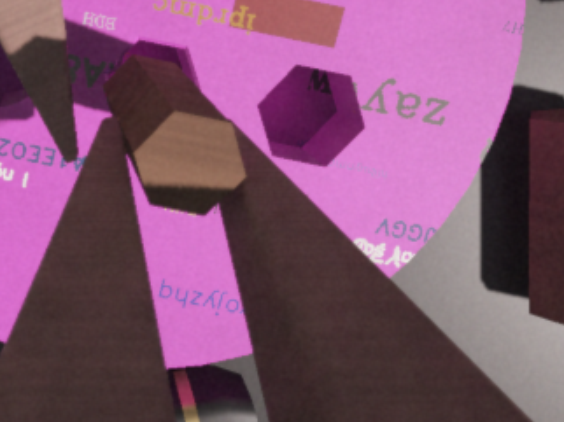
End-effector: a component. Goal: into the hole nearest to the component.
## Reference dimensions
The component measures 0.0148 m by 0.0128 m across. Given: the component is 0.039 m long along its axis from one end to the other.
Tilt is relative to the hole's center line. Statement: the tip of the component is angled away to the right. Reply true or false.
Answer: false
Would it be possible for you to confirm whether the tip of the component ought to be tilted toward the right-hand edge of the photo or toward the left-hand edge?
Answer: It ought to be tilted toward the right-hand edge.
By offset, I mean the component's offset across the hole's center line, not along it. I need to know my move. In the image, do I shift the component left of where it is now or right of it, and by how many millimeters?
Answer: Right of it, 2.0 mm
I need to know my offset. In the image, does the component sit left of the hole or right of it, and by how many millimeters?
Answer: Left of it, 2.0 mm
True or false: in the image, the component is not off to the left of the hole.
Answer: False
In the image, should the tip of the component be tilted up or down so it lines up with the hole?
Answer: down
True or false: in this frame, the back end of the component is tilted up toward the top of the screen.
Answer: False
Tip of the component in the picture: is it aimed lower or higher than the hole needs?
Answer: higher
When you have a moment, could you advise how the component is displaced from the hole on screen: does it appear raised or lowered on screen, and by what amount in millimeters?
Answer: Lowered, 1.1 mm
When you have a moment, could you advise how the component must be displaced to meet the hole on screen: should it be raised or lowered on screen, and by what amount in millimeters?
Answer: Raised, 1.1 mm
